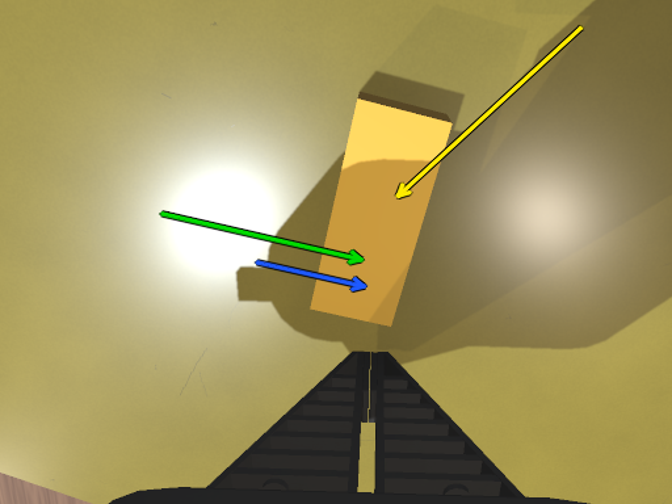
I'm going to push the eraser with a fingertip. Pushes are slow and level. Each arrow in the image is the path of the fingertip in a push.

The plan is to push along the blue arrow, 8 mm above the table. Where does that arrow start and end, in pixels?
From [257, 262] to [363, 286]

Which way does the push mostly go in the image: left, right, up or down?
right

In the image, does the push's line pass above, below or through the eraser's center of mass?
Below it

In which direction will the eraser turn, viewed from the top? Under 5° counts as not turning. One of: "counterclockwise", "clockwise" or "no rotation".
counterclockwise
